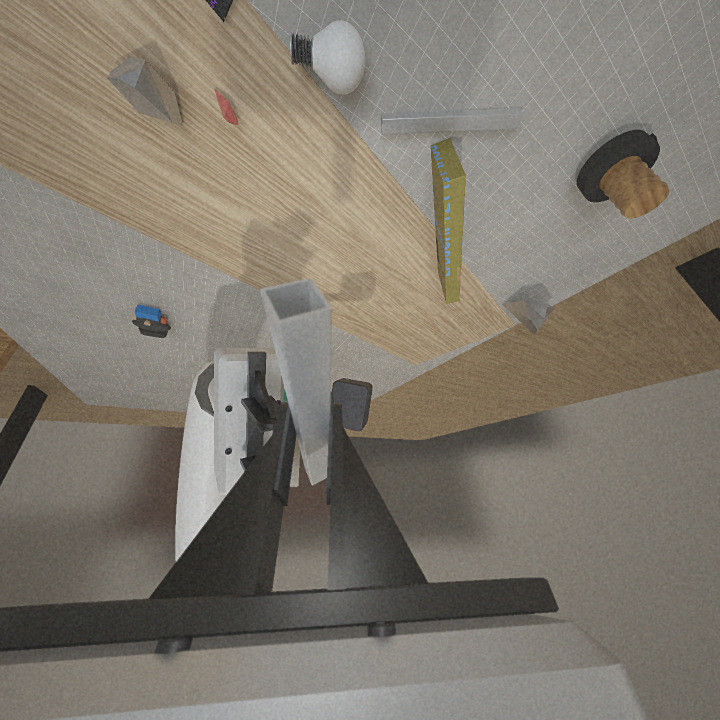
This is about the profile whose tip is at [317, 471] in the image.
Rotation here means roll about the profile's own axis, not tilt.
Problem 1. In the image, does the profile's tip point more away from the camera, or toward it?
away
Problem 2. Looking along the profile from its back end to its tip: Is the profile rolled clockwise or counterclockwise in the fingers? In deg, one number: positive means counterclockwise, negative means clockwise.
27
